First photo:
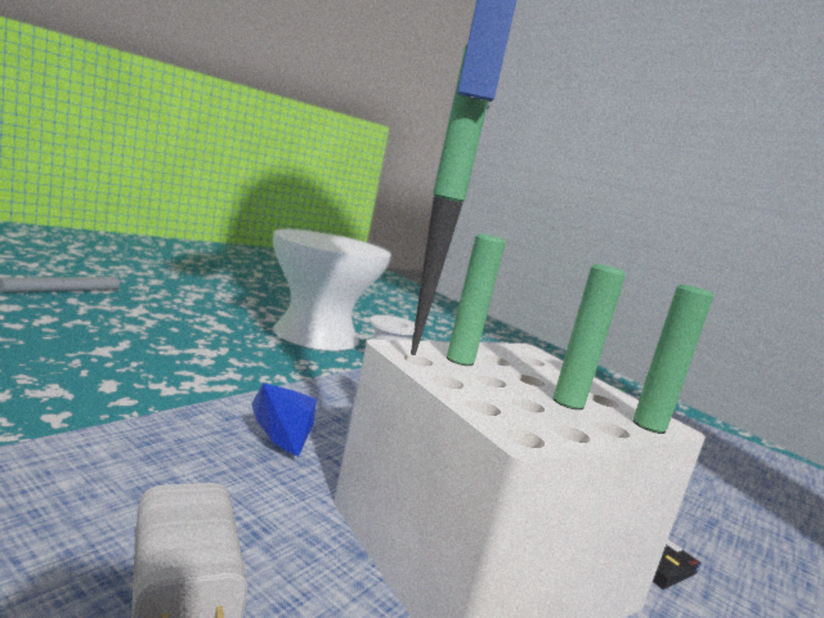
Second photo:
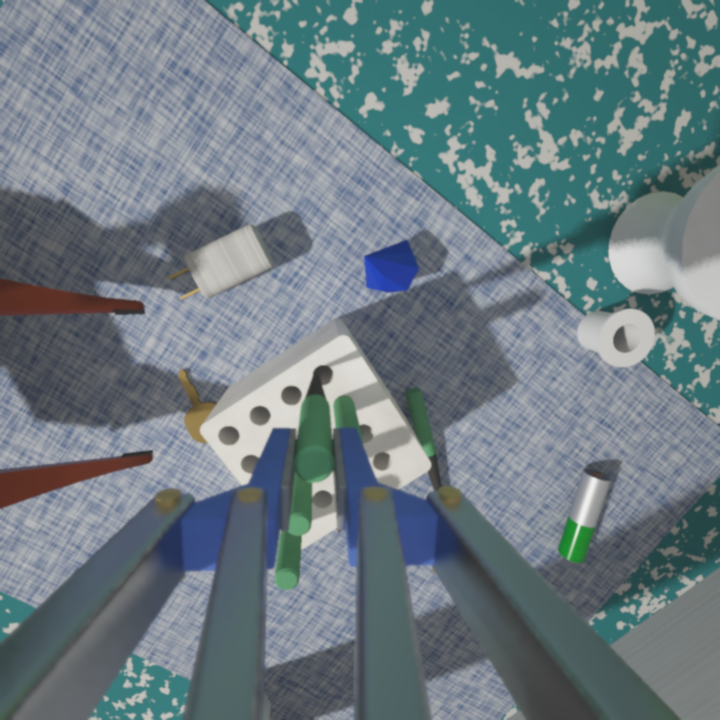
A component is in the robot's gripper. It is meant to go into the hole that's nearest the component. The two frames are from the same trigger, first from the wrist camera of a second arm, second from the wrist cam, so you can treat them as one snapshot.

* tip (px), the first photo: [413, 354]
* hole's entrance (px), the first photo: [418, 360]
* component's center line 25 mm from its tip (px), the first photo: [429, 284]
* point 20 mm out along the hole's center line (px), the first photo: [431, 306]
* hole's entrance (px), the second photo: [323, 375]
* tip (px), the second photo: [316, 371]
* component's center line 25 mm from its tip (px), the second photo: [315, 386]
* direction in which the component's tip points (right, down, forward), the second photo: [-0.09, -0.22, 0.97]
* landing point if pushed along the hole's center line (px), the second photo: [316, 370]
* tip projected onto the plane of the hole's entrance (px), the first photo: [411, 362]
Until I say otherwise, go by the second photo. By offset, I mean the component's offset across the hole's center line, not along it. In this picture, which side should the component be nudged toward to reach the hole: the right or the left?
It should be nudged toward the right.
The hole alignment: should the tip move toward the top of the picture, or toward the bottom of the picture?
down
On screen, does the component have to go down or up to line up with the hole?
Down
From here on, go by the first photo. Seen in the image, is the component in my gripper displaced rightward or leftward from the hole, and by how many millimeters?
Leftward, 2.3 mm
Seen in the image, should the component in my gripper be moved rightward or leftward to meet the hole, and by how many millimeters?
Rightward, 2.3 mm
